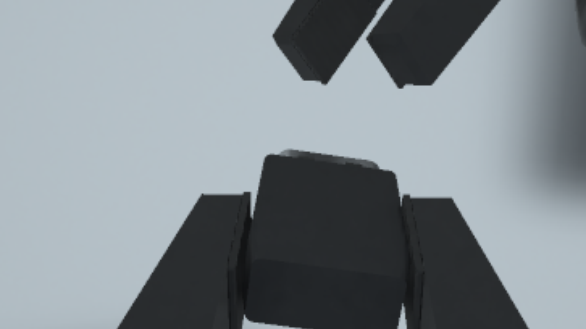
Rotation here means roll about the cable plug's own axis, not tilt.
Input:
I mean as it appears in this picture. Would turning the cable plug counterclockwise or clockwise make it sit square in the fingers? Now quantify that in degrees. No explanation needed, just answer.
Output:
counterclockwise, 8°

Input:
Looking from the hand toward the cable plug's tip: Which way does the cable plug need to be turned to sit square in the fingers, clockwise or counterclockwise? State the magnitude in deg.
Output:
counterclockwise, 8°
